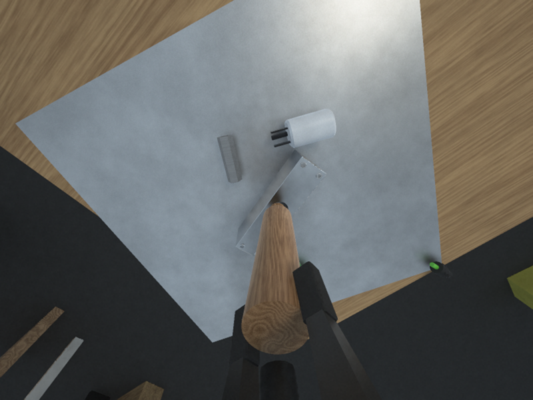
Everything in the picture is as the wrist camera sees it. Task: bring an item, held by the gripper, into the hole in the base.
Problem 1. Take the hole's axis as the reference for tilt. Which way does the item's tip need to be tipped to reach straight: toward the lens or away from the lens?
Toward the lens, by 9°.

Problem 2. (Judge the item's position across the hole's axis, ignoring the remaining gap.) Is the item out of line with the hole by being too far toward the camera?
Yes

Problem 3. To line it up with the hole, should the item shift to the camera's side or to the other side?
the other side

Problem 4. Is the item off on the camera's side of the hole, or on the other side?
the camera's side

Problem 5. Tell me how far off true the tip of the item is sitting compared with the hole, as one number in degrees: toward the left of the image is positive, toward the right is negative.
-4°

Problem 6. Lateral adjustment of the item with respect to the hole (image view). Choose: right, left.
Right

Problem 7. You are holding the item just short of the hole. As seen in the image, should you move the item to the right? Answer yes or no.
Yes

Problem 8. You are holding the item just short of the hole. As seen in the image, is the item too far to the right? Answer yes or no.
No
